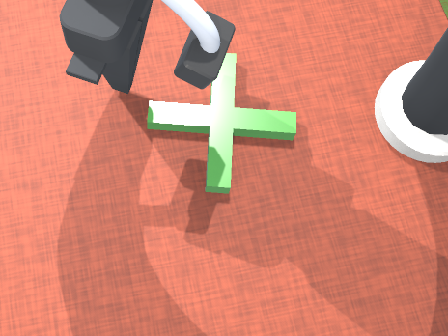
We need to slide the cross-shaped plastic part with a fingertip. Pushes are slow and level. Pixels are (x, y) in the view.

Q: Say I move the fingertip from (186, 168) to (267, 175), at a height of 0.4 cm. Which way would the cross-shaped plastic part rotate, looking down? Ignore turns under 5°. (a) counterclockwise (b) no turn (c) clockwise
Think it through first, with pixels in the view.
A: In the view, it goes mostly right.
The center of mass is at (221, 120).
The push's line passes below the center of mass.
Pushing right, below the center of mass, turns it counterclockwise.
Answer: a
